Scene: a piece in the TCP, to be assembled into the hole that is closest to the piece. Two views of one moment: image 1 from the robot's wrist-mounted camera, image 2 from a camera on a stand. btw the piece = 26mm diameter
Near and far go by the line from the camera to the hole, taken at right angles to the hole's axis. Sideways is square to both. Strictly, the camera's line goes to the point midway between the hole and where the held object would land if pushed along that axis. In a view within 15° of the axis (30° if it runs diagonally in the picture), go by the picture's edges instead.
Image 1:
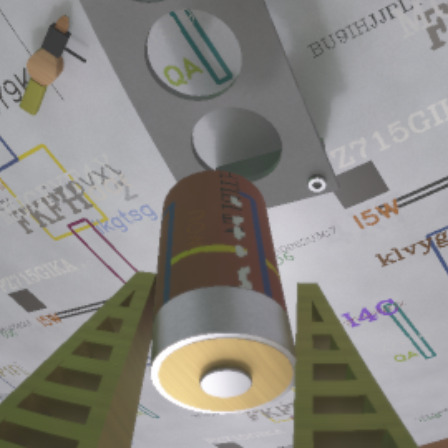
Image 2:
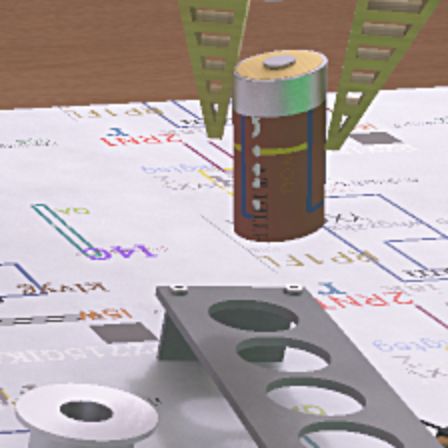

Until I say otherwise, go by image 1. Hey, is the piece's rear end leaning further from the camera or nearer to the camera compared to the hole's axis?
nearer

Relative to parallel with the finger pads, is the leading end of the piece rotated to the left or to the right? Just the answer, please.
left
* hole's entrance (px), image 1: (236, 147)
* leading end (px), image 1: (214, 213)
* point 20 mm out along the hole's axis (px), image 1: (226, 190)
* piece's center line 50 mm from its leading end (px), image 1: (225, 378)
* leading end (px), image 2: (278, 225)
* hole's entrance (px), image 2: (253, 315)
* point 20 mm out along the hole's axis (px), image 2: (266, 254)
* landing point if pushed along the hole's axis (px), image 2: (259, 316)
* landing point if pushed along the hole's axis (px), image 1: (230, 146)
